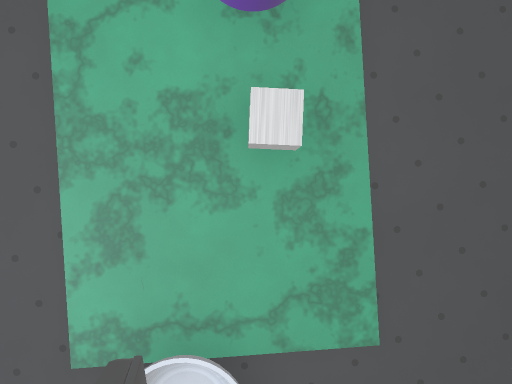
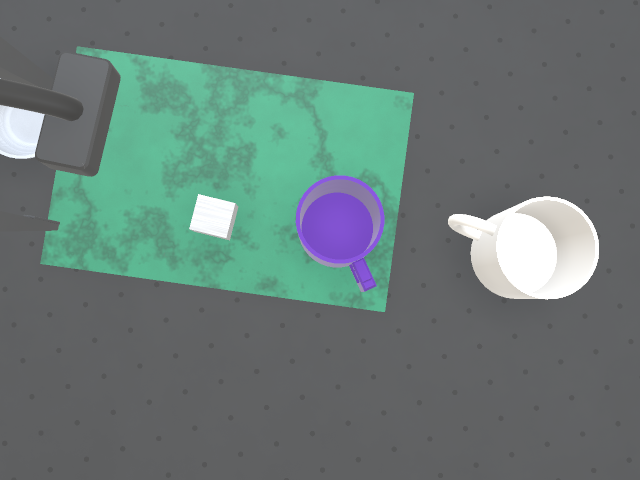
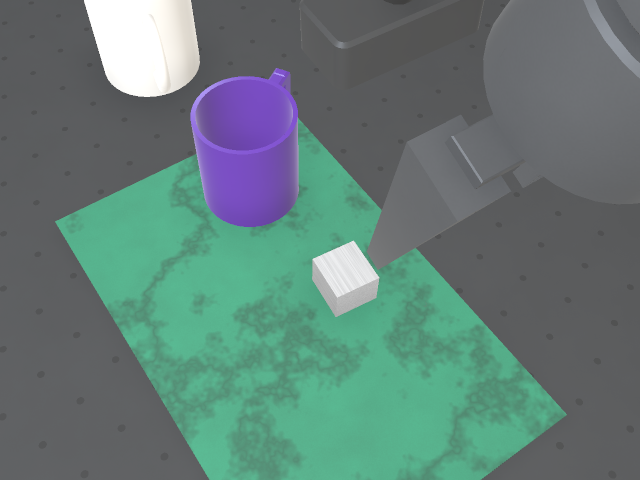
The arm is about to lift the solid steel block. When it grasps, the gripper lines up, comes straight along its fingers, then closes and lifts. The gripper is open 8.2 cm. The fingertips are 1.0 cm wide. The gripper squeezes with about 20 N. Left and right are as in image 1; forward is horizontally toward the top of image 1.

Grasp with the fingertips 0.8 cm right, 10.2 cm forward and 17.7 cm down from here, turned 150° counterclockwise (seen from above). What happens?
It slips out as the fingers close.
